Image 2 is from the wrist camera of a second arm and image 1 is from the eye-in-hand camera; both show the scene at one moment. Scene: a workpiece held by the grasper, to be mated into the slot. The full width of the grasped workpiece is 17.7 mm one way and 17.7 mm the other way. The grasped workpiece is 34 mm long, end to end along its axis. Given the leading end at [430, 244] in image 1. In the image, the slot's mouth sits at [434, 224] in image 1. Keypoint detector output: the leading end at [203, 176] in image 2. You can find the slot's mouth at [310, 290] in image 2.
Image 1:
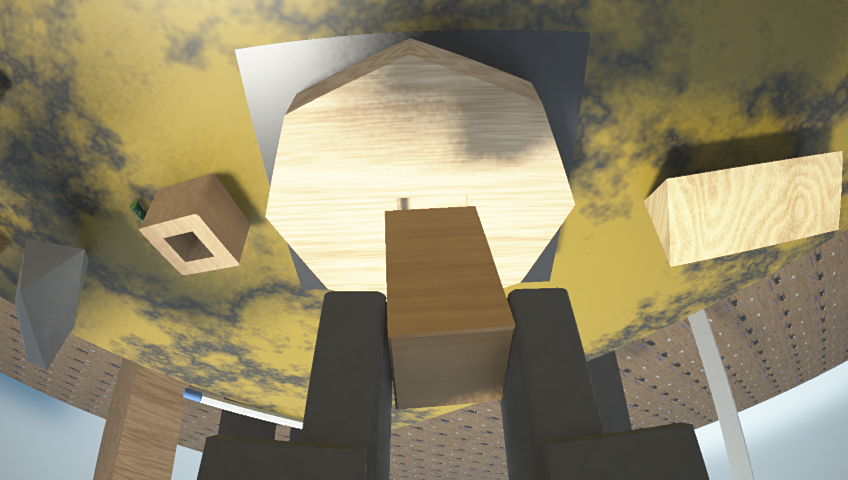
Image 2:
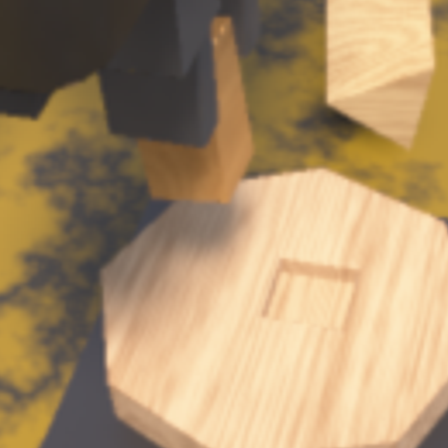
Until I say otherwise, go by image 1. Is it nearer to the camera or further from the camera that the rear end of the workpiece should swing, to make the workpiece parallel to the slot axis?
further
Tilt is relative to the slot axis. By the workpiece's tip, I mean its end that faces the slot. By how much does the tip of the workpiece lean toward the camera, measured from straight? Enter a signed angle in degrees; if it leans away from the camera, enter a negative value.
-7°
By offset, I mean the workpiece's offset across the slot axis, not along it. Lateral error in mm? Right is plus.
-1.1 mm
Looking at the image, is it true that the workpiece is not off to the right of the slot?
Yes
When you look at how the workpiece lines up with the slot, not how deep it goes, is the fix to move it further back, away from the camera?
Yes
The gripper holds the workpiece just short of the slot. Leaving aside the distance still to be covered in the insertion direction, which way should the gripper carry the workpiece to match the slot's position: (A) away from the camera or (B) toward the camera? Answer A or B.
A
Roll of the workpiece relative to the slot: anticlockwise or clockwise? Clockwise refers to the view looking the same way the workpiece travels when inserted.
clockwise
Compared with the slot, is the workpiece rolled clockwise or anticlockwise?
clockwise
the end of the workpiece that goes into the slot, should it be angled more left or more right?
right
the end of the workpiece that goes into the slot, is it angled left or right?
left
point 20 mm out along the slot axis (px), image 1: [436, 274]
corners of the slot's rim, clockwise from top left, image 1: [399, 199], [467, 197], [466, 247], [404, 249]
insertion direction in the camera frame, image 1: [-0.02, -0.67, 0.75]
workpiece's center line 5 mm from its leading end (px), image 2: [199, 157]
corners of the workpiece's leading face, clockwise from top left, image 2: [180, 150], [254, 153], [229, 204], [152, 199]
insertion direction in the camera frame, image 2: [0.15, 0.63, 0.76]
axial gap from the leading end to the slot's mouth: 33.7 mm
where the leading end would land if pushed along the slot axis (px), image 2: [214, 278]
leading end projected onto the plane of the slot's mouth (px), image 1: [428, 157]
